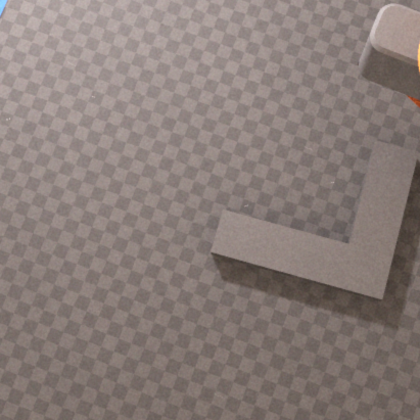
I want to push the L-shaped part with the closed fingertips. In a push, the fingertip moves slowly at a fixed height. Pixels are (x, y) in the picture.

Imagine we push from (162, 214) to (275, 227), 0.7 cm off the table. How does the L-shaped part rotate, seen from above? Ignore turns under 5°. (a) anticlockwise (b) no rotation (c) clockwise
b

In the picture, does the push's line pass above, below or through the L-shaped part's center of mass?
Through it
